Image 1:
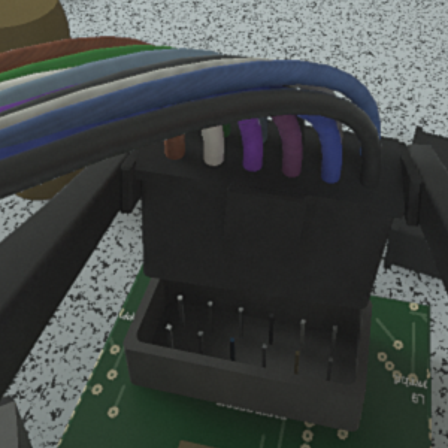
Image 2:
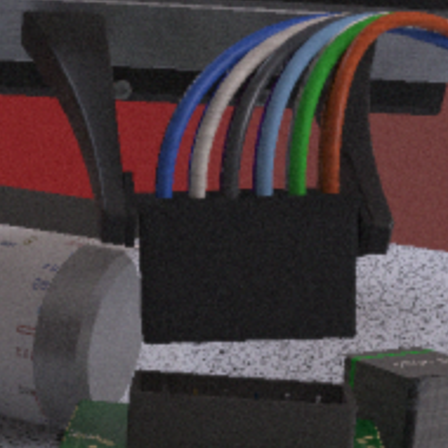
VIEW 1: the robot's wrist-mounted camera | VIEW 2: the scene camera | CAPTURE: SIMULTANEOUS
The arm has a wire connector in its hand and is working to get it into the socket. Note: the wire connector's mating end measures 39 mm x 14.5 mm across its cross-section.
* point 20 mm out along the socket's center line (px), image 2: [249, 286]
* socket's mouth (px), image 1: [252, 322]
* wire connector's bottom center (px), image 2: [246, 333]
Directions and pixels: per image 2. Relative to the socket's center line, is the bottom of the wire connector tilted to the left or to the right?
right
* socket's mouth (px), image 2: [242, 388]
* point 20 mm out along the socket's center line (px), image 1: [252, 250]
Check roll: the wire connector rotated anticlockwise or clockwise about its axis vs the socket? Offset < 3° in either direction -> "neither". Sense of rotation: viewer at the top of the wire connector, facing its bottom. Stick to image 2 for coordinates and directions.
anticlockwise
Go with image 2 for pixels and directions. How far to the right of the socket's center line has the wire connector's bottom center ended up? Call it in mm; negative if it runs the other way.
0.0
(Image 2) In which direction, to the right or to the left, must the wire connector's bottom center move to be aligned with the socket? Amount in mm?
0.0 mm
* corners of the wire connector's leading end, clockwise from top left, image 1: [164, 209], [366, 239], [368, 311], [140, 277]
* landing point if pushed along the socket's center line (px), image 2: [241, 394]
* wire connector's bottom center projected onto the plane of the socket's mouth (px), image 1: [259, 298]
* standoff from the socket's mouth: 11.9 mm
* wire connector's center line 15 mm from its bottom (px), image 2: [245, 253]
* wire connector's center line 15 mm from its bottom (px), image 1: [267, 200]
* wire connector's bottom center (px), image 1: [260, 257]
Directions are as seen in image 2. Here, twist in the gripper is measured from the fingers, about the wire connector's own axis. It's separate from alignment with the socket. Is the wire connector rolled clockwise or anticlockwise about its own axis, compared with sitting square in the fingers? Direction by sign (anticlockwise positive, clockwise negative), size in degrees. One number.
-4
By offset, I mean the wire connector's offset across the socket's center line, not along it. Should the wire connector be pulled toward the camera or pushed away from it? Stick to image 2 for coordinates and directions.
pushed
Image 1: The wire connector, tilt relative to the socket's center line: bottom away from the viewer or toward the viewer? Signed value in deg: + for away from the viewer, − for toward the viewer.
1
